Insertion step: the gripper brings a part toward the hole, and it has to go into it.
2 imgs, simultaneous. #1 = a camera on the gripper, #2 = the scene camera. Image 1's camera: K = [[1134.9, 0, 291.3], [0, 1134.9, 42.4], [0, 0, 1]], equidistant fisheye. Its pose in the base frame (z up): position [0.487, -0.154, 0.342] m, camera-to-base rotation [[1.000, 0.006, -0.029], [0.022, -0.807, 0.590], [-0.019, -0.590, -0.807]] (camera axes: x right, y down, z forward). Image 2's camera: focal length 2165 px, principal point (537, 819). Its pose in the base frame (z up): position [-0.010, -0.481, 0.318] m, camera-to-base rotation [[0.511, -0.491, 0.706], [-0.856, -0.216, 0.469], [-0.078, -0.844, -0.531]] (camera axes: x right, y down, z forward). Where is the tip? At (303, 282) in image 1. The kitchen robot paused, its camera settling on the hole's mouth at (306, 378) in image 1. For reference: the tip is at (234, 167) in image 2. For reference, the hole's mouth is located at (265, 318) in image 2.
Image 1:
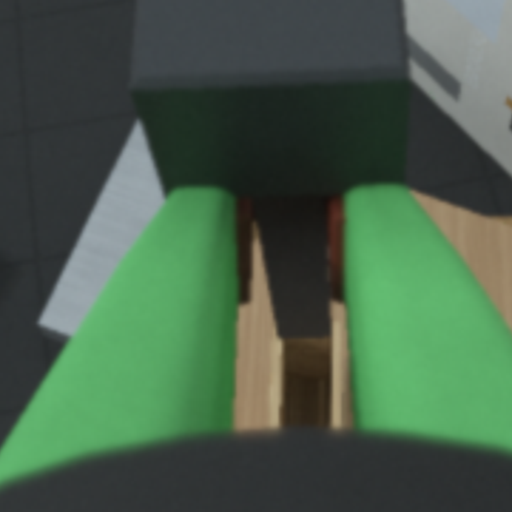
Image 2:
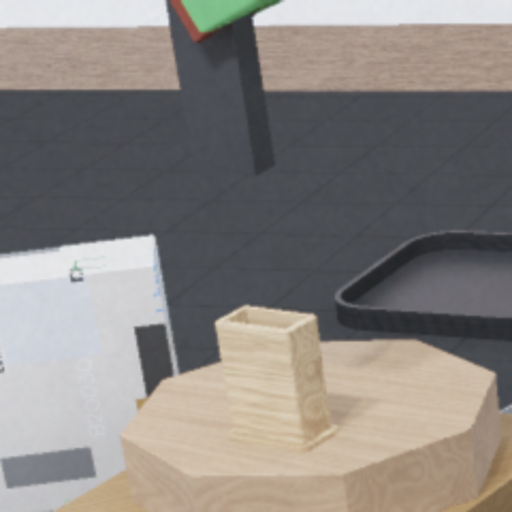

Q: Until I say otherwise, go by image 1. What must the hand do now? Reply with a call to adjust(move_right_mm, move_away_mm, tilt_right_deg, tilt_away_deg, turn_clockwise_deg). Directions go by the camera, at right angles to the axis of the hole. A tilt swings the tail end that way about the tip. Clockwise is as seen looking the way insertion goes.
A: adjust(0.1, -3.1, 2, 1, 2)

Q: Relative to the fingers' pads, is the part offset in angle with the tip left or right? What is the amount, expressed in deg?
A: right, 3°
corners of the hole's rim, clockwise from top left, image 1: (281, 328), (333, 329), (332, 429), (278, 429)
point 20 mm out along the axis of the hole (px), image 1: (305, 346)
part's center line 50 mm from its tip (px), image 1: (288, 148)
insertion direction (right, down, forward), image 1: [0.02, 0.59, 0.81]
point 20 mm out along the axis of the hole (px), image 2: (255, 253)
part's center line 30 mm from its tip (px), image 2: (217, 62)
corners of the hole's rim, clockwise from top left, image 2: (223, 320), (246, 308), (308, 316), (285, 329)
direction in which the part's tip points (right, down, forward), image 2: [0.08, 0.82, 0.56]
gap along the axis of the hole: 0.0453 m
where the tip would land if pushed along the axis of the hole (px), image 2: (257, 317)
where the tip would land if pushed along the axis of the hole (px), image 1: (305, 365)
